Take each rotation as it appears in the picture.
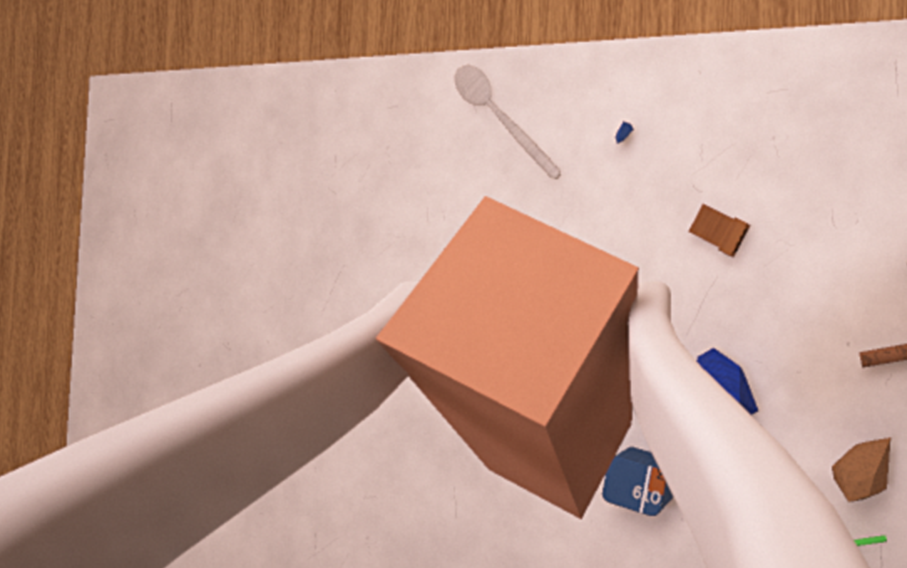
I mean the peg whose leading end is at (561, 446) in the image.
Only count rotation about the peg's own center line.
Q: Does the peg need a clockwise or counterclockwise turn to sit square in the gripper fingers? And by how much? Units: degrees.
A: Counterclockwise, 26°
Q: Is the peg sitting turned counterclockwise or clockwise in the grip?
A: Clockwise
